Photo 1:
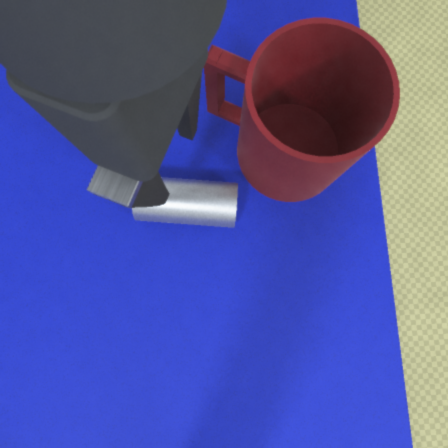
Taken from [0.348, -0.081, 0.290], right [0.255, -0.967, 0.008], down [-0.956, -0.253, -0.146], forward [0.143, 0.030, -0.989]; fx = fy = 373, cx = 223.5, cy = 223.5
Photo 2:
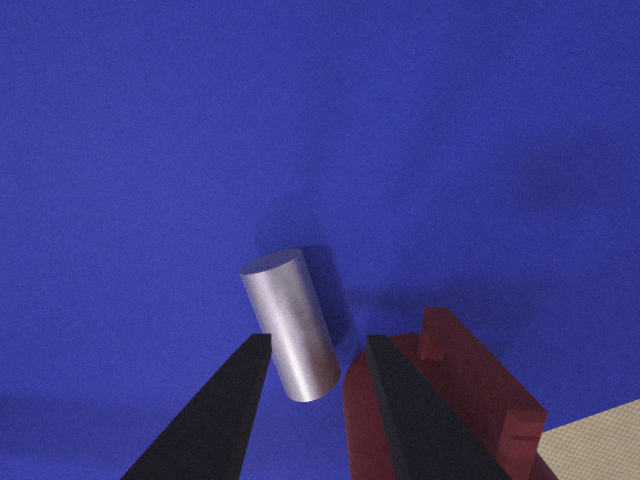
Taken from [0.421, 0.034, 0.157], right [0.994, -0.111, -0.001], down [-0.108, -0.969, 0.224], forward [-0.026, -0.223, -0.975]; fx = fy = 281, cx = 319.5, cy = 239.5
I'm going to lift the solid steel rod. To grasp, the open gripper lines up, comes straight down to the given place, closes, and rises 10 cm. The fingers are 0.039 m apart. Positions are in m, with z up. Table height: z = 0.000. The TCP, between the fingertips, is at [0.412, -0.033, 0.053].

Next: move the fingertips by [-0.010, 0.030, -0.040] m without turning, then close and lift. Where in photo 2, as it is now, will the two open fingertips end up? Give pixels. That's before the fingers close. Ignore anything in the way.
[256, 250] and [330, 251]

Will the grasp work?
No

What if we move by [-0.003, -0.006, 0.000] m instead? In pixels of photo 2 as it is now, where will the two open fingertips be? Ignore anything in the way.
[265, 355] and [358, 356]

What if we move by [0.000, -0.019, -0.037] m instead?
[287, 333] and [357, 334]

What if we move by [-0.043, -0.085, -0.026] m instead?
[227, 455] and [295, 455]
